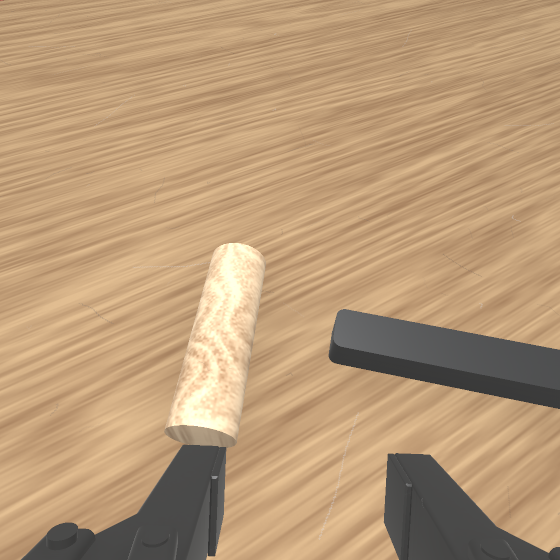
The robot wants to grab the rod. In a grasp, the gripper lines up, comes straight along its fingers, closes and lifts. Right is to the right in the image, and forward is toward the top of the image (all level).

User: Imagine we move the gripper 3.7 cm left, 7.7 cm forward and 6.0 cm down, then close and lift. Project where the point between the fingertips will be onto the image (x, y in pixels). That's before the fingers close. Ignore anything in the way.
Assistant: [214, 336]

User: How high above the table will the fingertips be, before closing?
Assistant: 2.4 cm

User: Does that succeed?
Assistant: Yes.

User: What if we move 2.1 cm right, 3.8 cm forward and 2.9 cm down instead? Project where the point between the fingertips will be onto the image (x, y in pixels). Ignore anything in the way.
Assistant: [350, 390]

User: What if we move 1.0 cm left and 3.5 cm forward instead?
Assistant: [269, 361]
